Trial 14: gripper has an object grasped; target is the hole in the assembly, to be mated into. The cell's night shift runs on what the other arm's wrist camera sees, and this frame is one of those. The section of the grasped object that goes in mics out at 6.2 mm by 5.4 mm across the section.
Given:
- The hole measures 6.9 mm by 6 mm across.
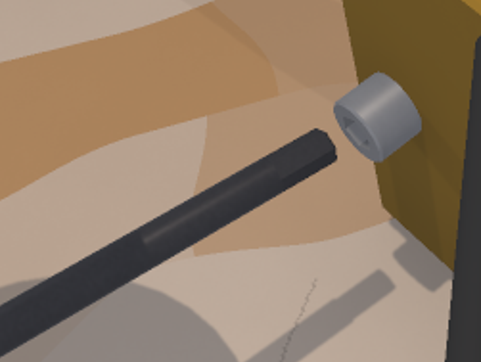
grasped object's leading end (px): (327, 143)
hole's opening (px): (356, 133)
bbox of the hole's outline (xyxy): [343, 116, 369, 150]
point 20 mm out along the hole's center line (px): (253, 211)
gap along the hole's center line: 4 mm
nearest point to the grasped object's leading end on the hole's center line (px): (336, 148)
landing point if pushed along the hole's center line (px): (347, 128)
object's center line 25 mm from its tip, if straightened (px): (195, 242)

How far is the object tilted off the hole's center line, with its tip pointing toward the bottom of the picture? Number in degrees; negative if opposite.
7

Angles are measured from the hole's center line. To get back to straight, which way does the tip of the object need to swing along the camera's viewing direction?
Toward the camera

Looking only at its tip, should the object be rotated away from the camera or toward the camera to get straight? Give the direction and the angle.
Toward the camera, 2°

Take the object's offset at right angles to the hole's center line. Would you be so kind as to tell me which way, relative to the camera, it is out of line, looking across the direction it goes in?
Away from the camera

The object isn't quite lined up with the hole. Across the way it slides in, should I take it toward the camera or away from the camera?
toward
